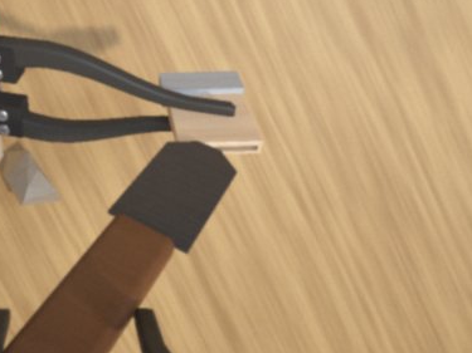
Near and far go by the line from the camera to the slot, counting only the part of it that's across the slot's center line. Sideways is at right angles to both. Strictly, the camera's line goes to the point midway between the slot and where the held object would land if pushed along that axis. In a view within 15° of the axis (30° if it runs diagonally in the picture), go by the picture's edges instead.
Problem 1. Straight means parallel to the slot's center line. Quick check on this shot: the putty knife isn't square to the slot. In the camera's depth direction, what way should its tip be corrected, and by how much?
Toward the camera, 17°
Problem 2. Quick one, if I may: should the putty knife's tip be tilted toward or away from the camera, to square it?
Toward
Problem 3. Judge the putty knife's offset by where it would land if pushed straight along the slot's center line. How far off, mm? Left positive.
3.5 mm
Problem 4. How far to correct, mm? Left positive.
-3.5 mm
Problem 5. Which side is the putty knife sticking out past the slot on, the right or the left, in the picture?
left
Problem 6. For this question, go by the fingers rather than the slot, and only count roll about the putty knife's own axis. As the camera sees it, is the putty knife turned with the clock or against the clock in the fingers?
with
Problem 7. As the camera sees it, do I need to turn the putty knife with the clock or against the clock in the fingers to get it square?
against
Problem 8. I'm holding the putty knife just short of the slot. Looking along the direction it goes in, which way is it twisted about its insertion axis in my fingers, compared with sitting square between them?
Clockwise
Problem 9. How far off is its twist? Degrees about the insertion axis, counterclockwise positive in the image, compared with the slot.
-5
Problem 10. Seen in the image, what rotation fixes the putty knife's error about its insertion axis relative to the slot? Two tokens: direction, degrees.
anticlockwise 5
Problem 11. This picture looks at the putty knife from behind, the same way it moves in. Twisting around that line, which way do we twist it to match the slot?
Counterclockwise.
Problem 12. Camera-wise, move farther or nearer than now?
Farther
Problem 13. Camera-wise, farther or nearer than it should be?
Nearer
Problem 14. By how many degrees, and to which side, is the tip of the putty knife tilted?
30° to the right
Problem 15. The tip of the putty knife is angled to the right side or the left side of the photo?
It is angled to the right side.
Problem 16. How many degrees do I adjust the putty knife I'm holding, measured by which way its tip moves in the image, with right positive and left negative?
-30°
